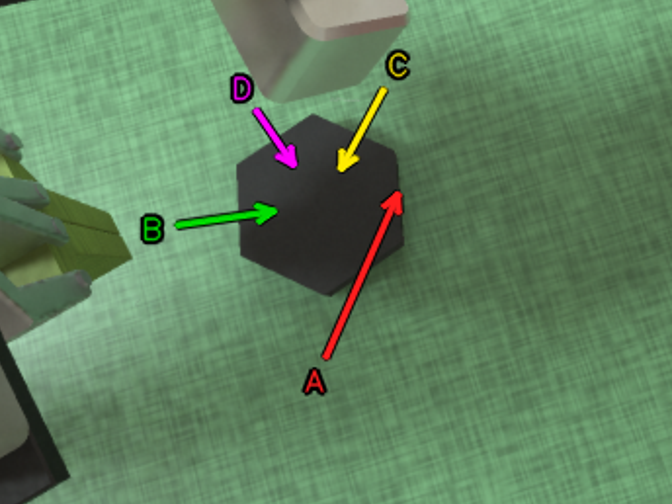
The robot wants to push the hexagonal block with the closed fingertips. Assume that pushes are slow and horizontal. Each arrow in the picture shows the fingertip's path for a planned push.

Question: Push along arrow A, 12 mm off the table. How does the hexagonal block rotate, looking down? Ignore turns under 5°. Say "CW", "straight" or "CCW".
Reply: CCW

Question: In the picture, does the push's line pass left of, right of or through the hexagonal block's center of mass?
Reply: Right of it

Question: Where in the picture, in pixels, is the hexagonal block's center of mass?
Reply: [322, 205]

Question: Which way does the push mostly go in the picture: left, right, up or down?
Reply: up
